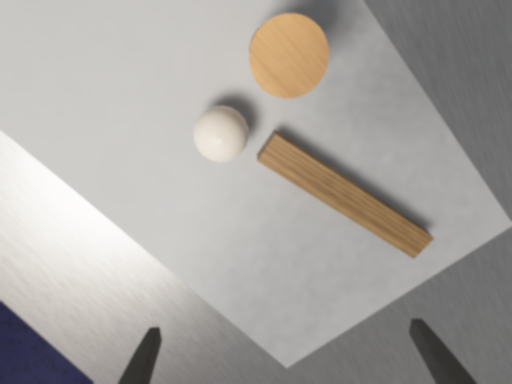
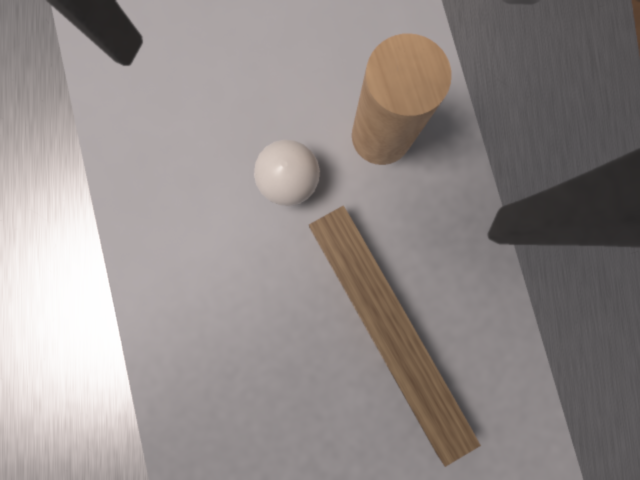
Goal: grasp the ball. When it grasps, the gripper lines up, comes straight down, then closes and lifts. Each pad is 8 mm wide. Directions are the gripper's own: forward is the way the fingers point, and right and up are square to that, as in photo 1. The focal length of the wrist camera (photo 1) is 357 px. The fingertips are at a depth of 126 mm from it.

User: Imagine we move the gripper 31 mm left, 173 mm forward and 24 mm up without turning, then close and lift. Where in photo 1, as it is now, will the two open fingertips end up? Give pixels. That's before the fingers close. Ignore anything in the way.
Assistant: [167, 138] and [281, 135]

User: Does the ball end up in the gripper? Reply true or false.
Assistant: true

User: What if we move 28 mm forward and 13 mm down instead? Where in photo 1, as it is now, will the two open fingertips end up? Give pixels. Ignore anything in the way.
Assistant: [179, 307] and [379, 300]

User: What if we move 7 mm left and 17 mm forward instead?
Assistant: [151, 302] and [374, 295]

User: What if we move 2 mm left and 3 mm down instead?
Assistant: [155, 340] and [401, 332]

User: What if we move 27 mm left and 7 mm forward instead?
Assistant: [93, 320] and [330, 313]

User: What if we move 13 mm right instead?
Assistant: [199, 332] and [447, 324]

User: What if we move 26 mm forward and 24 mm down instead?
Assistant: [181, 328] and [377, 322]

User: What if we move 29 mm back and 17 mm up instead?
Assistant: [127, 368] and [465, 357]

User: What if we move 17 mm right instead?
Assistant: [208, 332] and [457, 324]
